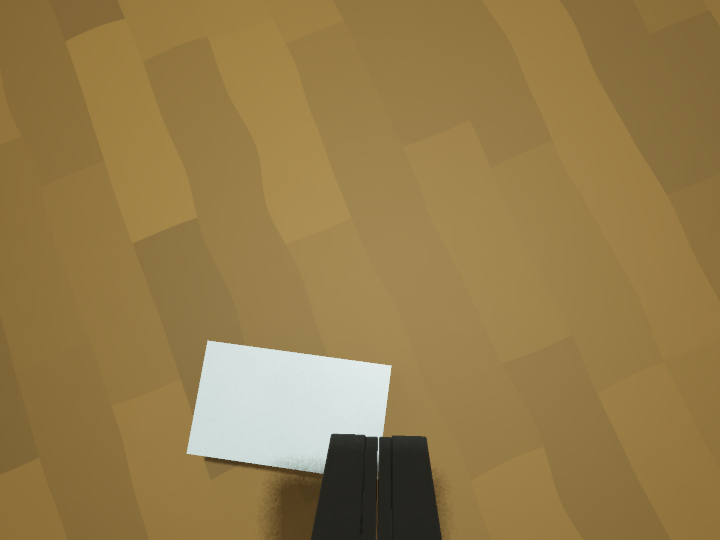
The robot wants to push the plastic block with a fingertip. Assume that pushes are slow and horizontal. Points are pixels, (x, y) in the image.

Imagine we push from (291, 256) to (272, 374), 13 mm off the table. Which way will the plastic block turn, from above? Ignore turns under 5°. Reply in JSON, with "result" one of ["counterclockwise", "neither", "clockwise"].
{"result": "counterclockwise"}

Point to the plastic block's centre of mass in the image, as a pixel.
(295, 408)
